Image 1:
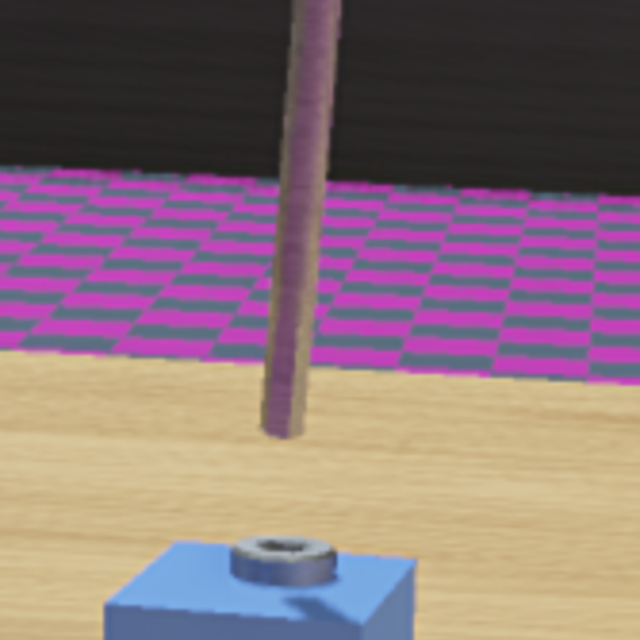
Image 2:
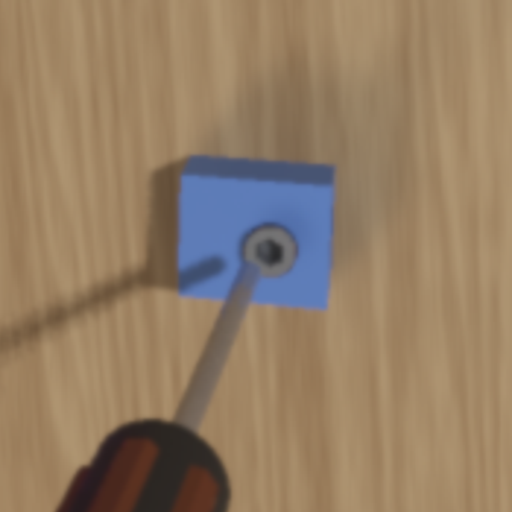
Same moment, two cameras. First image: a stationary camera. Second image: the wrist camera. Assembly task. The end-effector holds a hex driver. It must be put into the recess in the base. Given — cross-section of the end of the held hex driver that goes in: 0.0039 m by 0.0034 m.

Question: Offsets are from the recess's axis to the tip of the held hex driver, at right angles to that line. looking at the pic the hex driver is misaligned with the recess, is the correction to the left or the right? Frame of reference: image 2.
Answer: to the right
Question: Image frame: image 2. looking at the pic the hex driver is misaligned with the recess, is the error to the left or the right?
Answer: to the left
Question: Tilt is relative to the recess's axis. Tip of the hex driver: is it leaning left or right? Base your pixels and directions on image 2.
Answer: Right.
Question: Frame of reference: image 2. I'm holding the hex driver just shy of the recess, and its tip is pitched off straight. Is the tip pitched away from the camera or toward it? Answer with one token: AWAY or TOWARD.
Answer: TOWARD
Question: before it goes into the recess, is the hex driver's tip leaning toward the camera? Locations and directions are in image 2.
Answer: yes
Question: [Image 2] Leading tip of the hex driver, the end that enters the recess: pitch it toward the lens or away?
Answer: Away
